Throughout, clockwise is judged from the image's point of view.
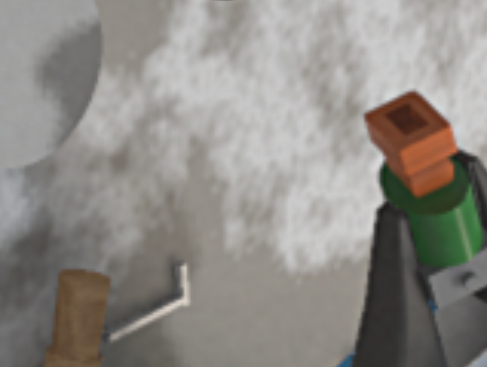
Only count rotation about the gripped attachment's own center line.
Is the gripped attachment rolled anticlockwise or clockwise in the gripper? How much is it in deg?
Clockwise, 18.0°
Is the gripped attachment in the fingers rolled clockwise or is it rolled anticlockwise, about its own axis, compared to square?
Clockwise
